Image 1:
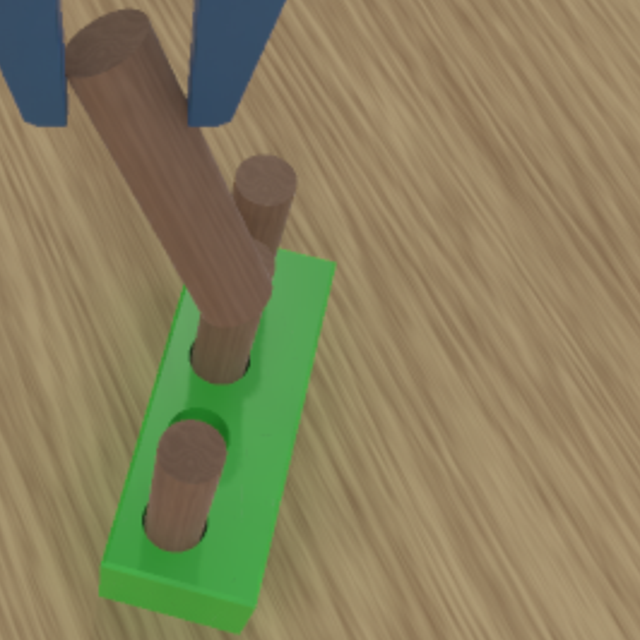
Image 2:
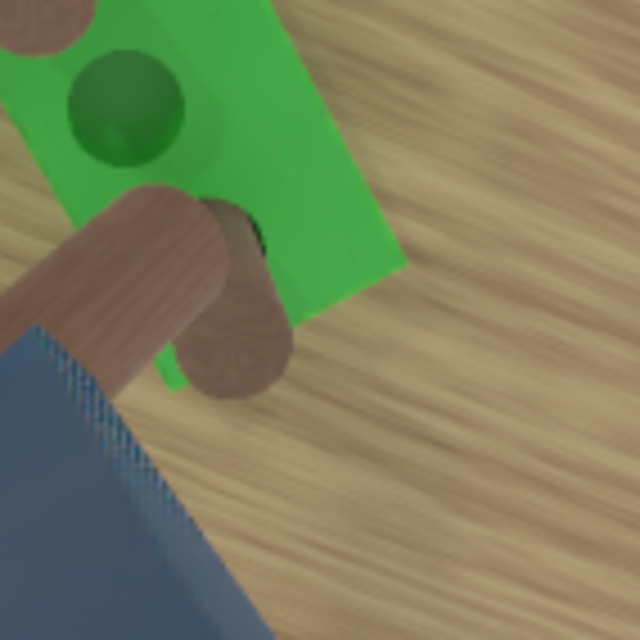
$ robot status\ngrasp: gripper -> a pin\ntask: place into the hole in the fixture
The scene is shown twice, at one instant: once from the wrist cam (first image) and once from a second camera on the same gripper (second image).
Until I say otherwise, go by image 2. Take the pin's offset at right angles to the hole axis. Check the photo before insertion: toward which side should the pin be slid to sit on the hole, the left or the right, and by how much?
The left, 1.8 mm
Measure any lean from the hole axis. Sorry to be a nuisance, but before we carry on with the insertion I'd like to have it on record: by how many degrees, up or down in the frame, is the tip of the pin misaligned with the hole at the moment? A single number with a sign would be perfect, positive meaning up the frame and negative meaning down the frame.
+10°
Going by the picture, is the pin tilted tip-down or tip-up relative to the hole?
tip-up
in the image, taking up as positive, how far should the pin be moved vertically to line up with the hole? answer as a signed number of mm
+2.0 mm
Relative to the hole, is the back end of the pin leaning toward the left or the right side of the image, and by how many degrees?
Toward the left side, 27 degrees
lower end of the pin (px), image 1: (235, 297)
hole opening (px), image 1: (198, 436)
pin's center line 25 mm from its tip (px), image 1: (179, 188)
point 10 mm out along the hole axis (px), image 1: (202, 417)
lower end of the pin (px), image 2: (164, 249)
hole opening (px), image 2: (125, 109)
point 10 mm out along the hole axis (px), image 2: (128, 123)
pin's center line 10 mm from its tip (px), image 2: (117, 292)
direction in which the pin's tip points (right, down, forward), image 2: [0.46, -0.44, 0.77]
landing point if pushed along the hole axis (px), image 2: (139, 125)
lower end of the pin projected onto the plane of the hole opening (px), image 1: (197, 447)
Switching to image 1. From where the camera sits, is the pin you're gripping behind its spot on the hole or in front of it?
In front
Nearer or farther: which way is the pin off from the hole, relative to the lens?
Nearer
